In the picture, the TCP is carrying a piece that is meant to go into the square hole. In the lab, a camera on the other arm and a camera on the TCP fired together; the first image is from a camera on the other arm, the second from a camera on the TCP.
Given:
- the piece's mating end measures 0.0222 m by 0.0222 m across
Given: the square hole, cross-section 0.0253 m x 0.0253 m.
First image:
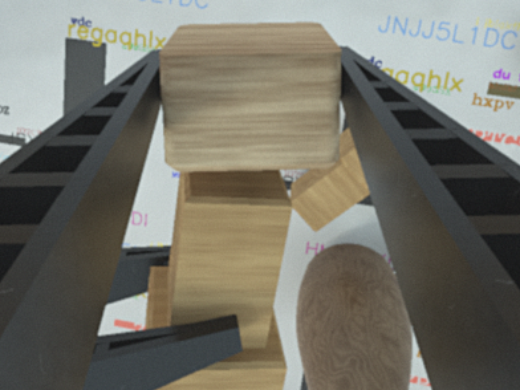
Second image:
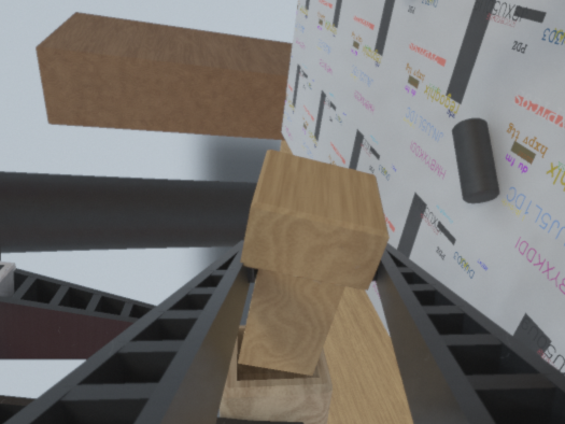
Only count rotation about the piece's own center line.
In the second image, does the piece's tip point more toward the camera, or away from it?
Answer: Away
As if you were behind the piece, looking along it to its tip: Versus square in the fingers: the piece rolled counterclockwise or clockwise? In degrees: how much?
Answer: Clockwise, 2°
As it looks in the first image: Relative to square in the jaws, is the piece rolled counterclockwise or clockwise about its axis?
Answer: Counterclockwise
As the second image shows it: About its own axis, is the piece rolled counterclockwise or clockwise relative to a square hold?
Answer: Clockwise
